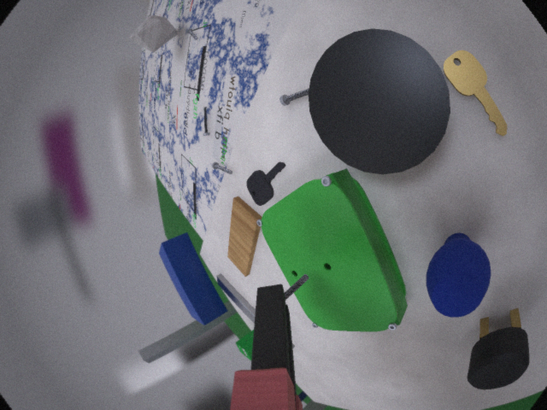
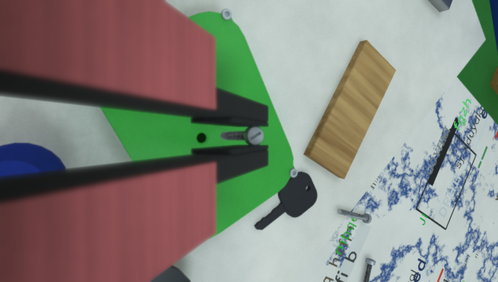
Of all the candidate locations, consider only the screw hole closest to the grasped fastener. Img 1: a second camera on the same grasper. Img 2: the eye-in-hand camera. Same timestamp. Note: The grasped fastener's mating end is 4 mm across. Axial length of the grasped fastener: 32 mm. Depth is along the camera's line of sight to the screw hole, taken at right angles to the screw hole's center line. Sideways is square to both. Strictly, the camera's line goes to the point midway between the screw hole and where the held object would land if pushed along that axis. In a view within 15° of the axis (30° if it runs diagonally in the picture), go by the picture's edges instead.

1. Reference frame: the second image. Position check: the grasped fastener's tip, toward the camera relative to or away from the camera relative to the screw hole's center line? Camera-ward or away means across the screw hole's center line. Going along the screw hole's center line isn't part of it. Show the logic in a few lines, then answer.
The second image: leading end at (223, 135), screw hole at (202, 138)
The first image: leading end at (306, 276), screw hole at (326, 267)
Let g be the gap along the axis, d the offset away from the second image's camera, and s the offset downward in the second image
s ≈ -3.8 mm
In the second image it looks 9.6 mm out along the axis: 0.31 g + 0.95 d + 0.04 s = 9.6
In the first image it looks 12.5 mm out along the axis: 0.72 g + 0.28 d - 0.63 s = 12.5
Solving: g = 11.5 mm, d = 6.5 mm
Final answer: away
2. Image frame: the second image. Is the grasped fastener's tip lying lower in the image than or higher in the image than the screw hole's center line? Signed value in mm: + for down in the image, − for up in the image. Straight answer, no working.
-3.8
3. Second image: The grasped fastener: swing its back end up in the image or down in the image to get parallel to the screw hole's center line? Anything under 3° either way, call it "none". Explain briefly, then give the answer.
Leading end at (223, 135)
30 mm back along its center line: (252, 135)
If it were straight, that would be at (251, 142)
The difference has a component of 6.3 px up in the image
At about 2.54 px/mm, that's 6.3 / 2.54 = 2.5 mm
Its back end leans asin(2.5 / 30) = 5° that way, so its leading end points down in the image
Final answer: down
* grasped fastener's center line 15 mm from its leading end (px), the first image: (290, 291)
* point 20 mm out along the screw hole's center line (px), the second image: (215, 142)
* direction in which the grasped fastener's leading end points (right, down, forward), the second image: [-0.45, -0.01, 0.89]
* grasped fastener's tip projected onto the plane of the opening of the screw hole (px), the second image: (215, 134)
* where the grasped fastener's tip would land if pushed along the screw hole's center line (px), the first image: (317, 267)
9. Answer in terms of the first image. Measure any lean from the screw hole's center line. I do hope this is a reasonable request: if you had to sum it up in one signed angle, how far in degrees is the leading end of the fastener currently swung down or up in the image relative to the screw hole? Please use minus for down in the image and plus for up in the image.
+3°
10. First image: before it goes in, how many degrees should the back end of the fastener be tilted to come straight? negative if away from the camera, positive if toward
+4°
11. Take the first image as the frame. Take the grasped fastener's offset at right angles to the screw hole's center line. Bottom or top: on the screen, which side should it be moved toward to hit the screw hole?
bottom
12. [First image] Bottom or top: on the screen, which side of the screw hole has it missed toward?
top
